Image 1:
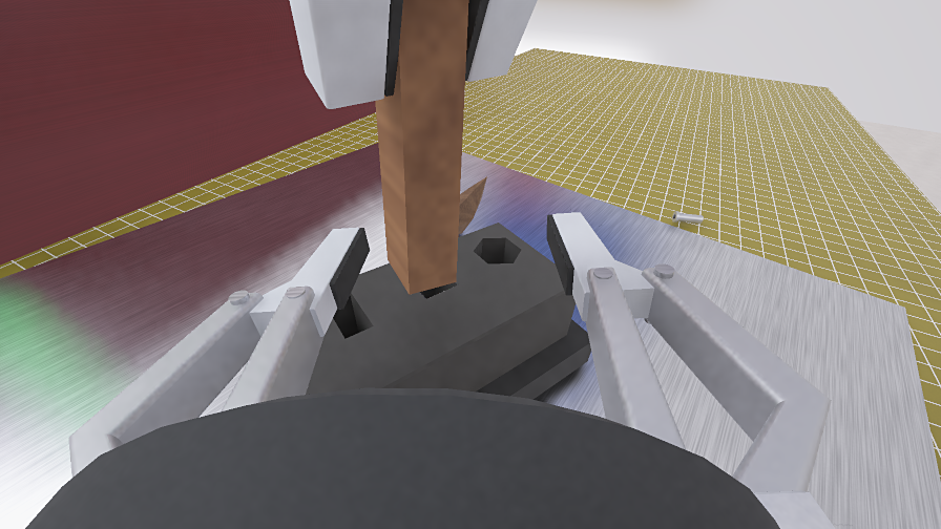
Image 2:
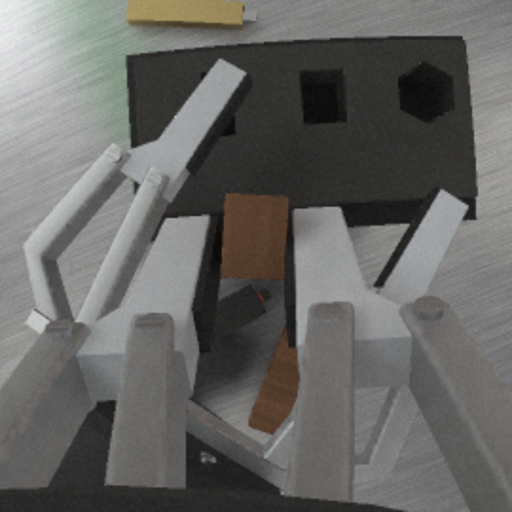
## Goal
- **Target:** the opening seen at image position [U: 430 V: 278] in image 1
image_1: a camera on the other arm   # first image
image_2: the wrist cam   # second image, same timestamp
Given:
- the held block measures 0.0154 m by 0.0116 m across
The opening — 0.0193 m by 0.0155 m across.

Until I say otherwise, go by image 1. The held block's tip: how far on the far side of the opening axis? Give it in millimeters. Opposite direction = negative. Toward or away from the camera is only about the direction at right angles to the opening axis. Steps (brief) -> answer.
Leading end at (420, 270), opening at (430, 278)
Gap along the axis ≈ 49.8 mm
Pushed straight in, it lands at (427, 388)
Its miss has a component of 107.3 px to the near side
Scale that way ≈ 1.97 px/mm
Offset = 107.3 / 1.97 = 54.5 mm
Answer: -54.5

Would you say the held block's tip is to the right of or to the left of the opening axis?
left

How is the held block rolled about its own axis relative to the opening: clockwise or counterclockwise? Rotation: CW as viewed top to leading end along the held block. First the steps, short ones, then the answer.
Across its leading end, its midline runs from (397, 276) to (442, 265)
Matched to the opening, that would run from (398, 278) to (441, 263)
So it's rolled about 8° clockwise
Answer: clockwise

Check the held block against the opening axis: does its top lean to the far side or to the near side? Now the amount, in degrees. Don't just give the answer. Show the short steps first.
If it were straight, the held block would be seen about 50° from end-on
It's seen about 55° from end-on
Its top leans 55 - 50 = 5° to the far side, so its leading end points to the near side
Answer: far side, 5°

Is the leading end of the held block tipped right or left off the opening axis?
left

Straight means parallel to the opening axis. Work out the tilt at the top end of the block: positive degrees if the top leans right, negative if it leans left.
+2°

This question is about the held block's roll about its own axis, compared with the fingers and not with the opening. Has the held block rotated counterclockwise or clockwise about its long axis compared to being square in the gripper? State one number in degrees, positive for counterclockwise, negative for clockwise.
-7
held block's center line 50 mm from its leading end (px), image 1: (416, 30)
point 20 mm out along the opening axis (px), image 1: (429, 240)
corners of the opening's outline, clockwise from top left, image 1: (404, 272), (434, 260), (457, 284), (426, 298)
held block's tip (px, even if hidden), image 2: (246, 239)
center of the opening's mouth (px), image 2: (323, 96)
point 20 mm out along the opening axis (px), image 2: (328, 86)
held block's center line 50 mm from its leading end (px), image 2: (252, 237)
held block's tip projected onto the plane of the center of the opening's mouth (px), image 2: (252, 231)
